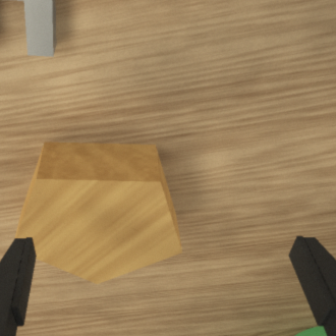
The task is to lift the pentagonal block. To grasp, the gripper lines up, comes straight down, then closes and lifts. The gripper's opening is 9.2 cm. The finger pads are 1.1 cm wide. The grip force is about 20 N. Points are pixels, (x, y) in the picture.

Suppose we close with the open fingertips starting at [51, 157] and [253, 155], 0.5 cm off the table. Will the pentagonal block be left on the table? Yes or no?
Yes
